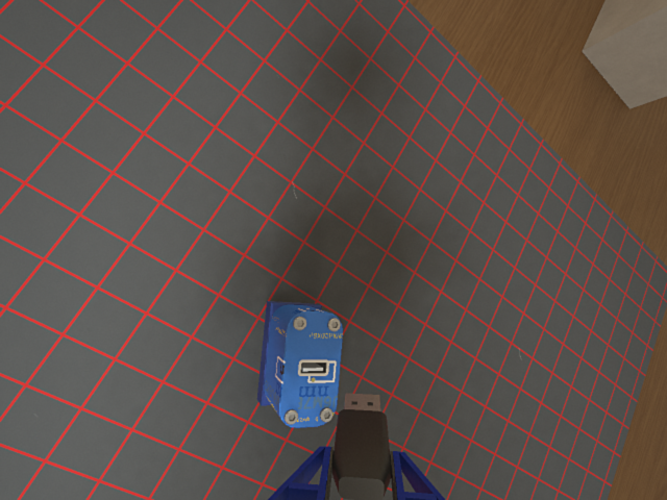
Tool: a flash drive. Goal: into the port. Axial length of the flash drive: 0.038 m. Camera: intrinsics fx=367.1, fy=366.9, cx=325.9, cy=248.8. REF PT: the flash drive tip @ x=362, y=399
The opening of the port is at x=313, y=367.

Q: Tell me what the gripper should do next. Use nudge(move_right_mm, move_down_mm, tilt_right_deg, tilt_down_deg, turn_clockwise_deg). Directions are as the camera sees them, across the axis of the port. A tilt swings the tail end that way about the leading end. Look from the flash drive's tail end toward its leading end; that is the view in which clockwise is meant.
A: nudge(-2.9, -0.6, 27, -14, 8)
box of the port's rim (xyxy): [300, 362, 326, 373]
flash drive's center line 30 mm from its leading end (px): x=361, y=465
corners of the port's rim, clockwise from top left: x=301, y=362, x=326, y=362, x=326, y=373, x=300, y=373
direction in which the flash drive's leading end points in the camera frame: [0.10, -0.20, 0.97]
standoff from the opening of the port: 41.5 mm
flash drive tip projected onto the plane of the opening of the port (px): x=319, y=368
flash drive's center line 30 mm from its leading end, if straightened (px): x=413, y=436
